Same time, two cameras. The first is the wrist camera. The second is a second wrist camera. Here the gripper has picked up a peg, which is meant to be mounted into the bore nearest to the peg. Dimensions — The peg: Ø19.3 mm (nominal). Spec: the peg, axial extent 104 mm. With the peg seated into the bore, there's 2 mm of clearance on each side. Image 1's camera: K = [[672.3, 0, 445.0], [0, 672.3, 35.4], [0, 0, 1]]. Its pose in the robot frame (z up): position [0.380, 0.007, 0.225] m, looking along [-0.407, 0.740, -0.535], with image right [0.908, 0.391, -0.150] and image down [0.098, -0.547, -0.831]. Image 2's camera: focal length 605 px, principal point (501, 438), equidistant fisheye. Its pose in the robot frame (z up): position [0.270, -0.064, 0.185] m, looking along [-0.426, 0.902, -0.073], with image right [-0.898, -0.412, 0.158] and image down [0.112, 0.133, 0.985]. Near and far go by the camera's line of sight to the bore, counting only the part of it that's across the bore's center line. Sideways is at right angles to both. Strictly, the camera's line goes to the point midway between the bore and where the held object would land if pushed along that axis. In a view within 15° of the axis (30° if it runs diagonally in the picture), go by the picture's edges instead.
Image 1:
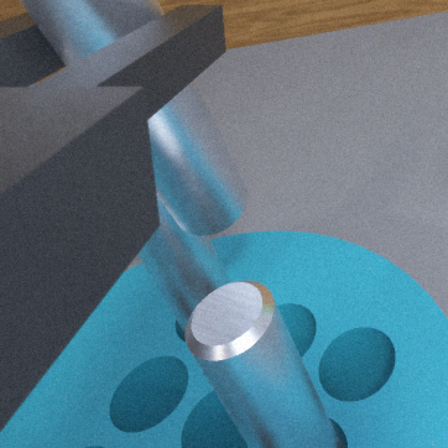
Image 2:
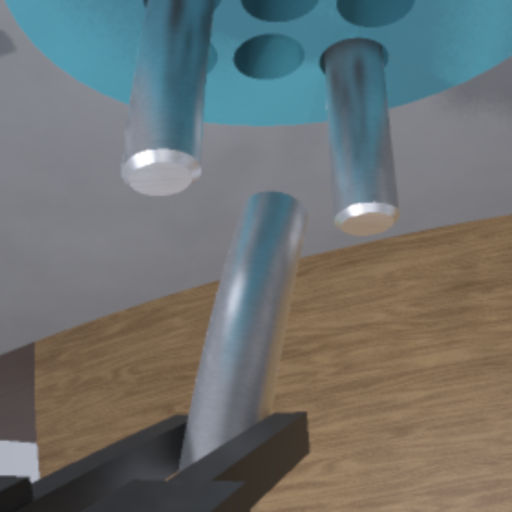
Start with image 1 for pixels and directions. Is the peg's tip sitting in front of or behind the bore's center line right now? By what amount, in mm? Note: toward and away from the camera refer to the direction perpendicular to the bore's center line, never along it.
1.8 mm behind
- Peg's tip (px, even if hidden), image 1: (212, 204)
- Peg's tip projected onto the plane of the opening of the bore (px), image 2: (275, 58)
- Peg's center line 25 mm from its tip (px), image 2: (258, 280)
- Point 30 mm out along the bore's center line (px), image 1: (250, 274)
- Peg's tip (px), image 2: (276, 209)

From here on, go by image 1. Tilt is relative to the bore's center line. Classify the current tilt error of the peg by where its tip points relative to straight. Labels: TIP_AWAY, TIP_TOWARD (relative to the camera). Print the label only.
TIP_AWAY

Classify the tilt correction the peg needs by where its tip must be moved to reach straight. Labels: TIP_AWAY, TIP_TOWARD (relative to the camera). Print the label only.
TIP_TOWARD
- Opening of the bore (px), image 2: (269, 57)

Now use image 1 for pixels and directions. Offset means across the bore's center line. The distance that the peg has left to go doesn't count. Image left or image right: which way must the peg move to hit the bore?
Image right

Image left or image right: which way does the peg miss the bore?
Image left
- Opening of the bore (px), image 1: (280, 335)
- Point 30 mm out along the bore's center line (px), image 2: (267, 129)
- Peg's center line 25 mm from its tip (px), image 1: (185, 157)
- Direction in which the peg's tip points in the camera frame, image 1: [-0.01, 0.64, 0.77]
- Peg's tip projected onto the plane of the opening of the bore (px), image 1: (274, 333)

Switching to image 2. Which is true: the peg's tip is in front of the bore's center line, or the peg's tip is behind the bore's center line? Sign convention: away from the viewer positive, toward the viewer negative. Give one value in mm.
0.4

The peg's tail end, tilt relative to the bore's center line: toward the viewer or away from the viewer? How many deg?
14 deg toward

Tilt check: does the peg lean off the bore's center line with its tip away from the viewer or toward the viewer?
Away
